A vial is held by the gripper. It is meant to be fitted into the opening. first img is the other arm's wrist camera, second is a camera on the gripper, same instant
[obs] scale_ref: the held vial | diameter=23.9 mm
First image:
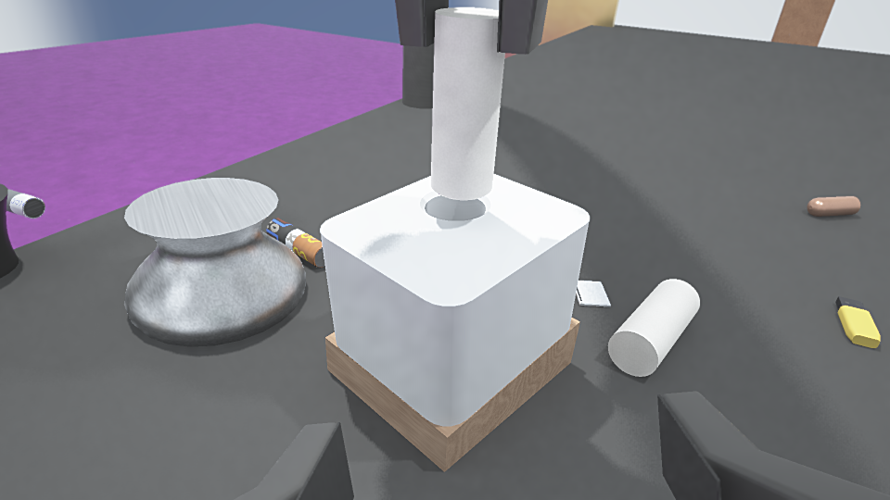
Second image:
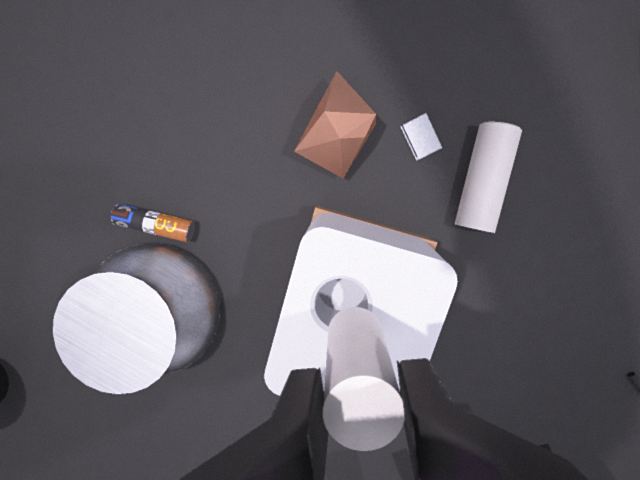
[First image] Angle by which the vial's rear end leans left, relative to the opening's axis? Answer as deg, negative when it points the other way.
-2

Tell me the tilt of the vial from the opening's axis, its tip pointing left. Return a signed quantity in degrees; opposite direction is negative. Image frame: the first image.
2

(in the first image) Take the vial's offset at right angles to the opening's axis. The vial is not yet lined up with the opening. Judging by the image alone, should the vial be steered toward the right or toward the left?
Toward the left

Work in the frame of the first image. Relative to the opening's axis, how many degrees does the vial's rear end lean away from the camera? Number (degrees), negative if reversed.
1

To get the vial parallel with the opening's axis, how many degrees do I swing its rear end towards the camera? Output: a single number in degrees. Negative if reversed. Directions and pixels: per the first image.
1

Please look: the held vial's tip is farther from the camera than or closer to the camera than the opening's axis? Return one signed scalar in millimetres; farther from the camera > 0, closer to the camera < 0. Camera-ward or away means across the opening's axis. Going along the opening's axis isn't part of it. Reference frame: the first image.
-9.7

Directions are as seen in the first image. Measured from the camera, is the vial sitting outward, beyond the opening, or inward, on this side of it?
Inward

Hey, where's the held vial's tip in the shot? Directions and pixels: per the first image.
(461, 187)

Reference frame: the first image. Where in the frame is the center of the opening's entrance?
(455, 203)

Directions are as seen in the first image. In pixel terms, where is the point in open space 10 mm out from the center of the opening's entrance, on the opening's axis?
(455, 181)

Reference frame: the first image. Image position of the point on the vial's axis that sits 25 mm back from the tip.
(465, 125)

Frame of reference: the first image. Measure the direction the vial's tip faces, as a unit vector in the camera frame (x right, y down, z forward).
[-0.04, 0.85, 0.53]

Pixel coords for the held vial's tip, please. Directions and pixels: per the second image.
(354, 332)

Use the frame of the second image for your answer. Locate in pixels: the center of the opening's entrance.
(341, 305)

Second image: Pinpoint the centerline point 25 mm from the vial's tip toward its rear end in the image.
(357, 357)

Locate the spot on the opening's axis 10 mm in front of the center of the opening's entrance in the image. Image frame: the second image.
(340, 313)

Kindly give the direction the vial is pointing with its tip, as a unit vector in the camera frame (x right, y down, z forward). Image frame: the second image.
[0.04, -0.16, 0.99]

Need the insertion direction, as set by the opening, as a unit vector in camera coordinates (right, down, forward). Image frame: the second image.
[0.06, -0.19, 0.98]

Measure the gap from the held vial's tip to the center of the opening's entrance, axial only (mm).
12.0

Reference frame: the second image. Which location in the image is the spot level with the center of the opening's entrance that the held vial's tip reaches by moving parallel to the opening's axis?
(354, 321)

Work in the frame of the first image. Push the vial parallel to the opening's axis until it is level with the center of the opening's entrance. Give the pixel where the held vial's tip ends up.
(460, 214)

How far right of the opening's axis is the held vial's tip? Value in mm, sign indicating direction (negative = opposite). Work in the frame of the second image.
6.2
